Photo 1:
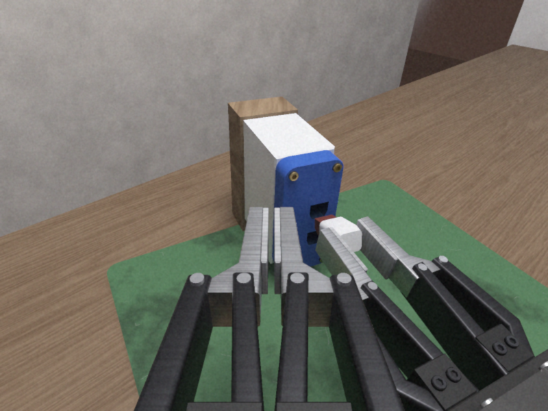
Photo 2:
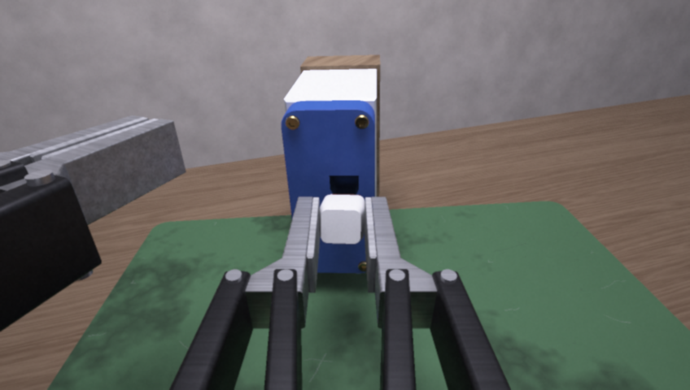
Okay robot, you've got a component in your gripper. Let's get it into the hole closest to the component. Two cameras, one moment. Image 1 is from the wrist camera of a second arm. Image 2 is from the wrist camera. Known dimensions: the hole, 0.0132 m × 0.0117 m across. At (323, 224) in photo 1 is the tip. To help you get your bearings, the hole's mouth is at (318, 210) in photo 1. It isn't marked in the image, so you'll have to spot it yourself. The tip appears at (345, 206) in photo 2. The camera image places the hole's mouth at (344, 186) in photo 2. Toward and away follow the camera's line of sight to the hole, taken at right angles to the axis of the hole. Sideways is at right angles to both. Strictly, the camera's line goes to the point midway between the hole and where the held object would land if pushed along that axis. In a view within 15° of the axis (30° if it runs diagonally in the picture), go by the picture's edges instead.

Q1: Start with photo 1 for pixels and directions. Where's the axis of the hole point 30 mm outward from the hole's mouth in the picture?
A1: (343, 239)
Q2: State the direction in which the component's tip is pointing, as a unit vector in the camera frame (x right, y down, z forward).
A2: [-0.39, -0.29, 0.87]
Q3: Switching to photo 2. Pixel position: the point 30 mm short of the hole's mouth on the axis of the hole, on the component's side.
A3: (339, 222)
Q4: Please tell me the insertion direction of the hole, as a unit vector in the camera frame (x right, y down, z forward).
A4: [0.07, -0.49, 0.87]
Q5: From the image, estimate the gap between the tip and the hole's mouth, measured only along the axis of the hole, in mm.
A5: 6.4
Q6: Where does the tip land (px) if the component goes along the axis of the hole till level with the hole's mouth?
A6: (346, 199)
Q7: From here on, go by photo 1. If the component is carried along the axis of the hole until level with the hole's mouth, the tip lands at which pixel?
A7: (318, 218)
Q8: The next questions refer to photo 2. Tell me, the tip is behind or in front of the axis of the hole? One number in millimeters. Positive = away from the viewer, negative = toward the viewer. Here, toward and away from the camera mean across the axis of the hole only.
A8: 6.6
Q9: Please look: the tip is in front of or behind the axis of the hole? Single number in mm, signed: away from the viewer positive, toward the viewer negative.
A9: 6.6
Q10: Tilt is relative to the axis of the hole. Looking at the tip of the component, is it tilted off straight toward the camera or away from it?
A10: Away
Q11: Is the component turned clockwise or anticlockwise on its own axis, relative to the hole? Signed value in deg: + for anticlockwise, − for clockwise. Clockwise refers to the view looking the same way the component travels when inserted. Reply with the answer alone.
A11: -2
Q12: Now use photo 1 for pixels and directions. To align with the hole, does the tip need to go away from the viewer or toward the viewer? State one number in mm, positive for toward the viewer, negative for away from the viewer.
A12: 5.9
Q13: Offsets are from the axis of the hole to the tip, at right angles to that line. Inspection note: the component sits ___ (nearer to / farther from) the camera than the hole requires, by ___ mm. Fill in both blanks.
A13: Farther from, 5.9 mm
